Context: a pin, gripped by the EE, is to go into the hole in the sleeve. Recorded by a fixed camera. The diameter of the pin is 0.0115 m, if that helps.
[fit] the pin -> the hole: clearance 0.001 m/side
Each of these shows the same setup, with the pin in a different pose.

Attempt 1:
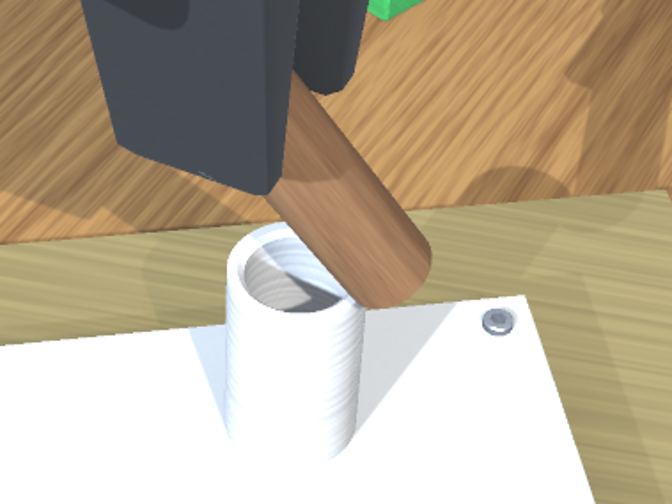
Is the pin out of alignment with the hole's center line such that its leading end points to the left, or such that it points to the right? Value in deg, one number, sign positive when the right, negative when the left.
28
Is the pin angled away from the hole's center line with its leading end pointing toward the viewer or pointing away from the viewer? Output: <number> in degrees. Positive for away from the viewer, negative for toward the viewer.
13

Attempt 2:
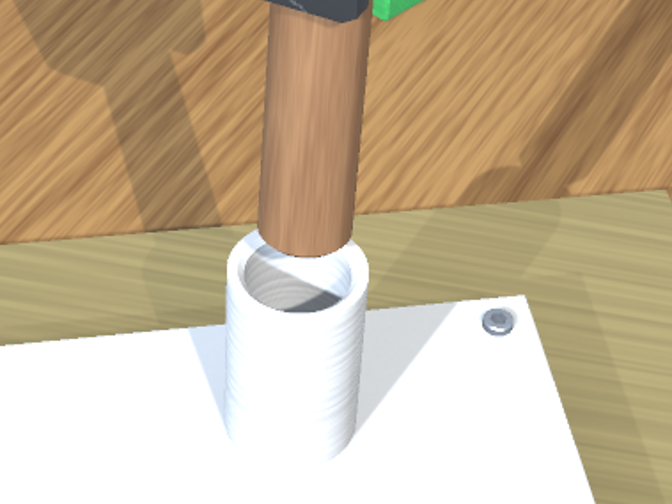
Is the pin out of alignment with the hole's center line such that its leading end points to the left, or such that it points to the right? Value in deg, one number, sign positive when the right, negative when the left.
-1
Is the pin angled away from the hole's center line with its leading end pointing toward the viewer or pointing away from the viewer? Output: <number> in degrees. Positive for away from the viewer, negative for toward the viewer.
-8

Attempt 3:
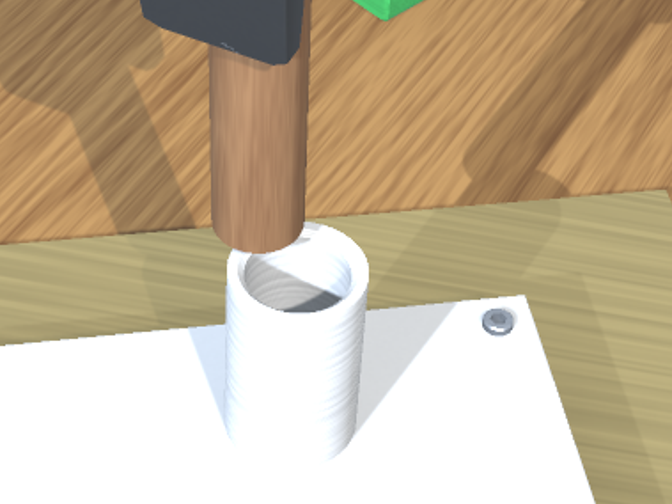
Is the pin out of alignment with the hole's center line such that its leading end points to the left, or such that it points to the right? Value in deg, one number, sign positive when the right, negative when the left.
1
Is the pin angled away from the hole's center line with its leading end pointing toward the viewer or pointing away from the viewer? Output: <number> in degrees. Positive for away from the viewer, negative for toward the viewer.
2

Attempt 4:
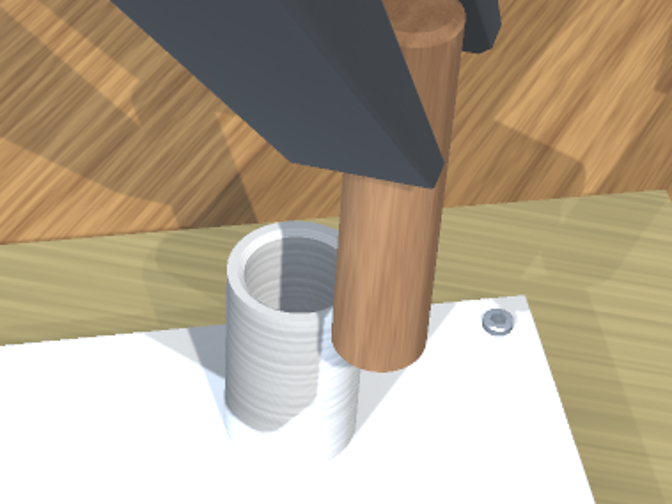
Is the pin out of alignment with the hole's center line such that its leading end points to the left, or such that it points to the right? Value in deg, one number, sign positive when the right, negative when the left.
0
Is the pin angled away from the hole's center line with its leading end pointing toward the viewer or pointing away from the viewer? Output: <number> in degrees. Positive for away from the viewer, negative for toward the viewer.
0

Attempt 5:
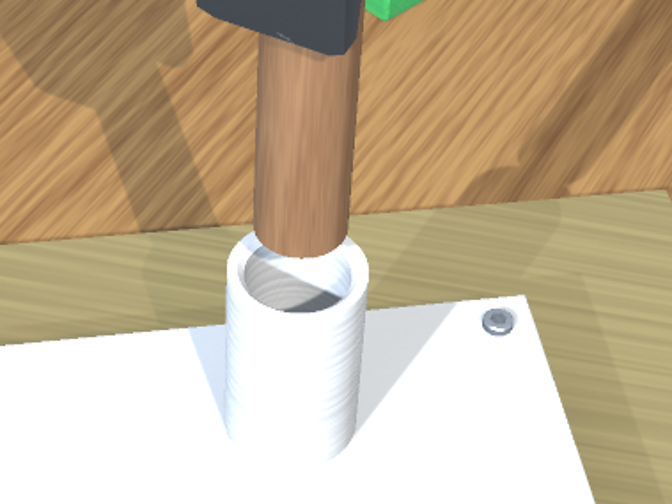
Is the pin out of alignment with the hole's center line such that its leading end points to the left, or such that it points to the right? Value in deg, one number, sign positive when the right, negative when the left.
0
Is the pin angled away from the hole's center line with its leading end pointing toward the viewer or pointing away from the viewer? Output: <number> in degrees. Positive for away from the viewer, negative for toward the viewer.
0

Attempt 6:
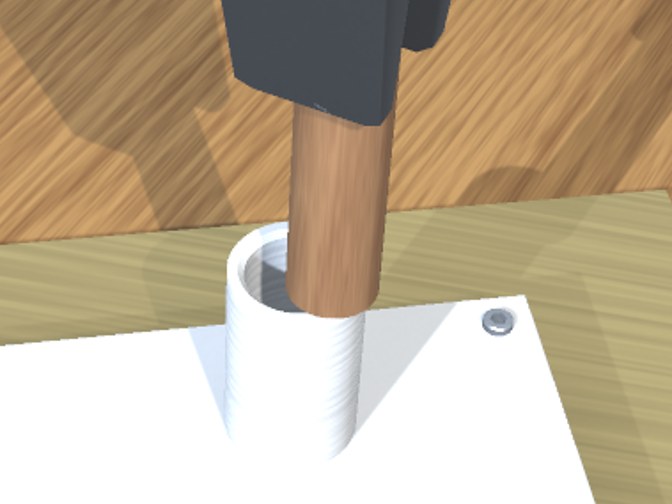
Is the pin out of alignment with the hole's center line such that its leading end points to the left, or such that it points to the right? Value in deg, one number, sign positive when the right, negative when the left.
0
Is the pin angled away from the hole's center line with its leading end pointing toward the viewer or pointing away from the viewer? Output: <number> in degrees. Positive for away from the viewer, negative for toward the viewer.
0

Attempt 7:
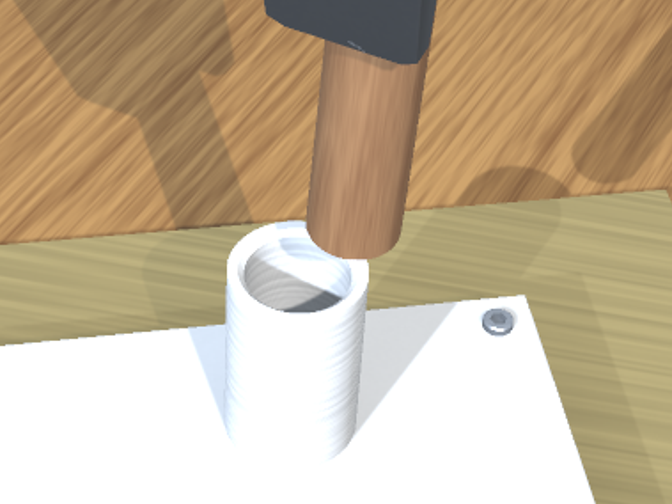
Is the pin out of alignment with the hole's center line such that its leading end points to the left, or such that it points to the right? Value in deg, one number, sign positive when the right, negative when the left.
-2
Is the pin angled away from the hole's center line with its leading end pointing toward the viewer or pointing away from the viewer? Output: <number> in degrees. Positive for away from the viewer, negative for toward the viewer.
3

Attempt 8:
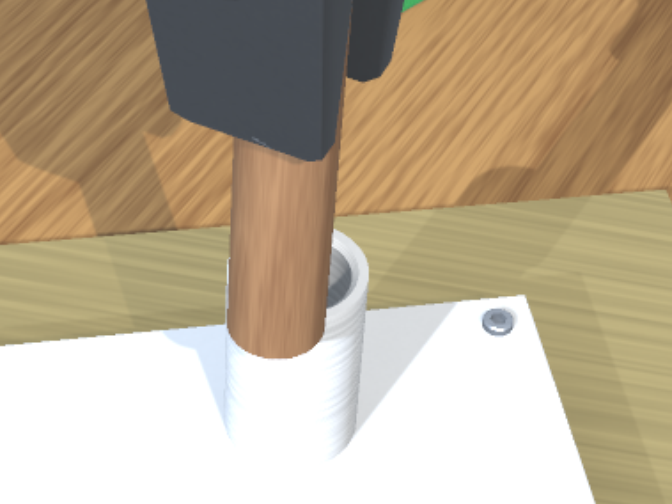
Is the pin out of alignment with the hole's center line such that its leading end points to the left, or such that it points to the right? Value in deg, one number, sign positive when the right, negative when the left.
-1
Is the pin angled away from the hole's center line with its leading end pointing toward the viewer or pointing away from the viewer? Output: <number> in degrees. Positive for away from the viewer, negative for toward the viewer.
-1
